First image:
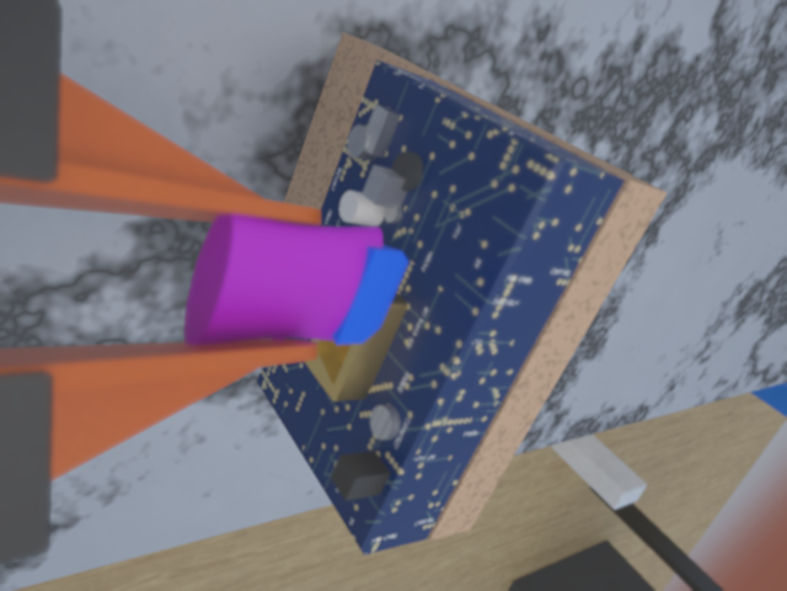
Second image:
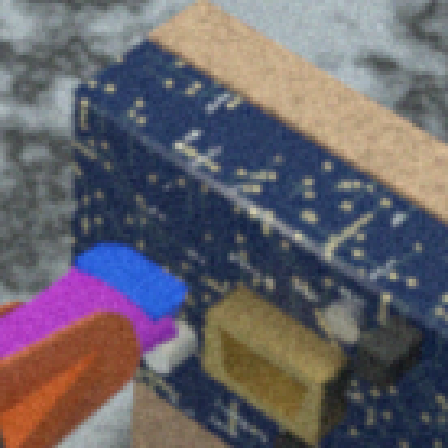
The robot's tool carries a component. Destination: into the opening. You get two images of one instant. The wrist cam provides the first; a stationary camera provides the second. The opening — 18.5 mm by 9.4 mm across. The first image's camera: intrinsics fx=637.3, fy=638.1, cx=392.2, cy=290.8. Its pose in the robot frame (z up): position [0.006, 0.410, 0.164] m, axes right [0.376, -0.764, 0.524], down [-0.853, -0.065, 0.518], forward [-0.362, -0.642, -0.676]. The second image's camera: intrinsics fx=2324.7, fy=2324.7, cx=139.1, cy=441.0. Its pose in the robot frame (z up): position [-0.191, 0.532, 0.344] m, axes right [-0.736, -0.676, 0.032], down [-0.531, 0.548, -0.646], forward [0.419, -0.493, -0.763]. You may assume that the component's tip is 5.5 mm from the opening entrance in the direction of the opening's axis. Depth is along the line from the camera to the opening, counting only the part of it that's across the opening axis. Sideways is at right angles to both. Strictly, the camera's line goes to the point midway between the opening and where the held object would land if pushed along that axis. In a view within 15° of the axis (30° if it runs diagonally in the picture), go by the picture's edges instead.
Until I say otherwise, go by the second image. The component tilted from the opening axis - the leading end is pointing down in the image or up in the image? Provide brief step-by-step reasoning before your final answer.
Leading end at (154, 281)
10 mm back along its center line: (110, 311)
If it were straight, that would be at (109, 315)
The difference has a component of 3.4 px up in the image
At about 6.7 px/mm, that's 3.4 / 6.7 = 0.5 mm
Its back end leans asin(0.5 / 10) = 3° that way, so its leading end points down in the image
Final answer: Down

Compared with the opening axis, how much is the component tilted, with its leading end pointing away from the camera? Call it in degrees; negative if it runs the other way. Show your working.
If it were straight, the component would be seen about 58° from end-on
It's seen about 53° from end-on
Its back end leans 58 - 53 = 5° closer to the camera, so its leading end points farther from the camera
Final answer: 5
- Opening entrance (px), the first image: (338, 333)
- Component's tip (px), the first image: (383, 286)
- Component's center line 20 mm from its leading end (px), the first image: (283, 283)
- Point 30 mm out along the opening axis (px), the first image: (189, 329)
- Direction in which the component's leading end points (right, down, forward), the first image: [0.71, 0.01, 0.71]
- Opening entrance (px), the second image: (261, 377)
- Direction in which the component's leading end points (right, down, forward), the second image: [0.67, -0.48, 0.57]
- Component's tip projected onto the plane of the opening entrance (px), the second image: (178, 263)
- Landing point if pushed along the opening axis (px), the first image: (407, 288)

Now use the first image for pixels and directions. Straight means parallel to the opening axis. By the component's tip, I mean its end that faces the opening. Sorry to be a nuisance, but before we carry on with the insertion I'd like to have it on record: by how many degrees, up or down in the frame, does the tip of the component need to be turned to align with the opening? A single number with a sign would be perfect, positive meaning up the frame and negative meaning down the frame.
-3°
